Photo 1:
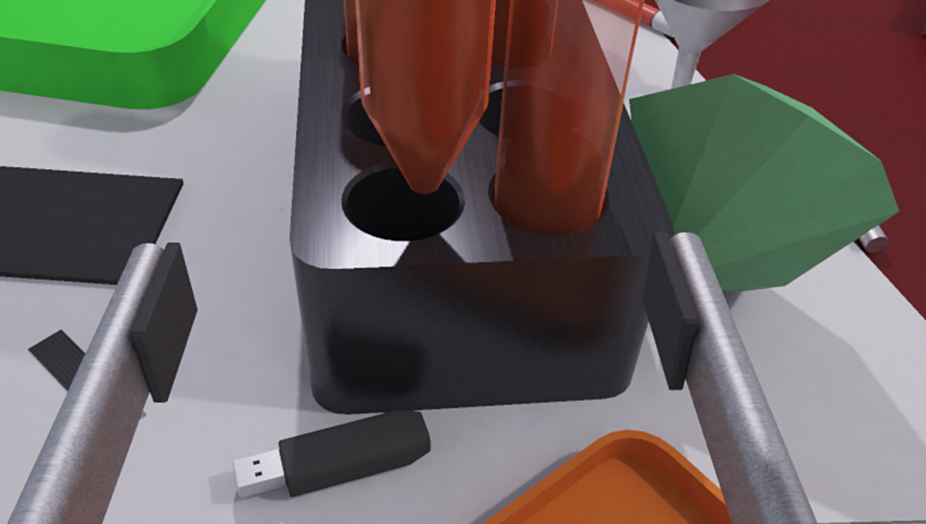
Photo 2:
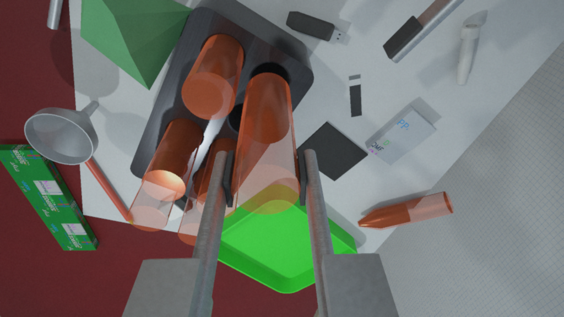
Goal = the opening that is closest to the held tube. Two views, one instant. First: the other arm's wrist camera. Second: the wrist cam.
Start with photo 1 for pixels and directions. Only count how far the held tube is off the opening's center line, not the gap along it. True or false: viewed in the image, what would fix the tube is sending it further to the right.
False

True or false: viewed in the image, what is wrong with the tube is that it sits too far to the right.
True

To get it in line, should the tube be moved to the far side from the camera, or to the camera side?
To the far side from the camera, 5.8 mm.

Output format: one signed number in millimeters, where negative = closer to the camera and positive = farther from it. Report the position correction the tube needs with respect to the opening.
5.8

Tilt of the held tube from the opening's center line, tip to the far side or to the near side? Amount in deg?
0°
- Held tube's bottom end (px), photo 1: (424, 184)
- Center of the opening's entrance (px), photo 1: (403, 199)
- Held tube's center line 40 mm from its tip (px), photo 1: (425, 37)
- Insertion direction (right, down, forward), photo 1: [-0.04, 0.71, 0.71]
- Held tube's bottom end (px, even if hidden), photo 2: (268, 77)
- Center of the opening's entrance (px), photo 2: (270, 82)
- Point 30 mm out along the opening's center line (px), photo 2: (269, 101)
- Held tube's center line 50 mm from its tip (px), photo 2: (267, 113)
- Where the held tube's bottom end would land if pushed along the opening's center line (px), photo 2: (268, 72)
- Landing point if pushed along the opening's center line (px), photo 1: (424, 214)
